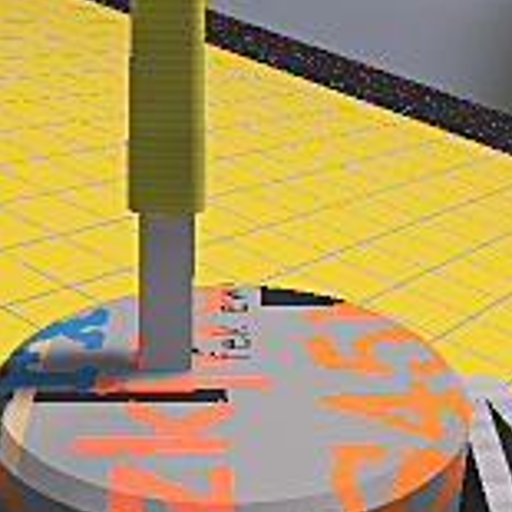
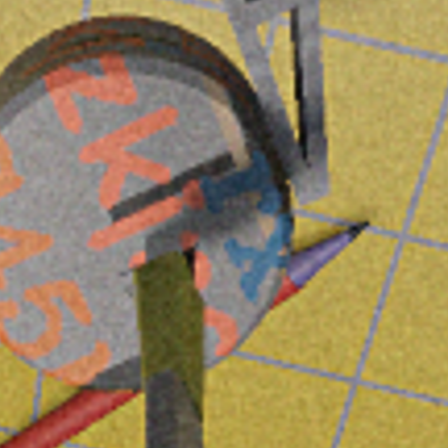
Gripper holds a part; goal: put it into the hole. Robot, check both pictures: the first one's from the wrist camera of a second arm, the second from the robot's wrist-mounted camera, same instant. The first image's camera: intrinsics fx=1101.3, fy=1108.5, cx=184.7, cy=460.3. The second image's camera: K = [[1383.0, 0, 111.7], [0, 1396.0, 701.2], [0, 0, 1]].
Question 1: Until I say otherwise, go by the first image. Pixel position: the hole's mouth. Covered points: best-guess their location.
[168, 344]
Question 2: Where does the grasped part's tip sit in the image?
[166, 364]
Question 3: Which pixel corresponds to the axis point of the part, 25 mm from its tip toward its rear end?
[168, 69]
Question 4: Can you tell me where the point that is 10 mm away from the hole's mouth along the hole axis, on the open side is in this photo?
[165, 240]
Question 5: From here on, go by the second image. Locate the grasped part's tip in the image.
[167, 238]
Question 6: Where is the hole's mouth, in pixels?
[180, 268]
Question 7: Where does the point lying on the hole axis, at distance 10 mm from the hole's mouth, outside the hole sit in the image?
[185, 301]
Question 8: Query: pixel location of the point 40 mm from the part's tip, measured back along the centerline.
[173, 393]
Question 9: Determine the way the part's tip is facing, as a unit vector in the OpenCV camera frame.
[0.01, -0.65, 0.76]
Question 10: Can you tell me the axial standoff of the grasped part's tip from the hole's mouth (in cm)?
0.02 cm
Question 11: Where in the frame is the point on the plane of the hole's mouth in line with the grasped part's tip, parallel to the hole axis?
[167, 237]
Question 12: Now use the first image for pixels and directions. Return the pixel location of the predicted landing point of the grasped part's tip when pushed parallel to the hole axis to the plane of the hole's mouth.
[166, 366]
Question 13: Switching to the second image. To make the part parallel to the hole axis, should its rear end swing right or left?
Right
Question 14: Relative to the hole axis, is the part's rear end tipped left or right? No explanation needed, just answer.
Left
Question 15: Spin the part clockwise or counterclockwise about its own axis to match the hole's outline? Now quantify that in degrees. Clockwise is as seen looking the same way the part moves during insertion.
Unclear from this view: somewhere between 19° clockwise and 9° counterclockwise. I'd look again from closer, or from another side.
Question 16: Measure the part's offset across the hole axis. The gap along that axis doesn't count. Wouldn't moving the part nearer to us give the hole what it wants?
No
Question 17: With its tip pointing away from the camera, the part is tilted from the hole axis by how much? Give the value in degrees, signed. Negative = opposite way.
0
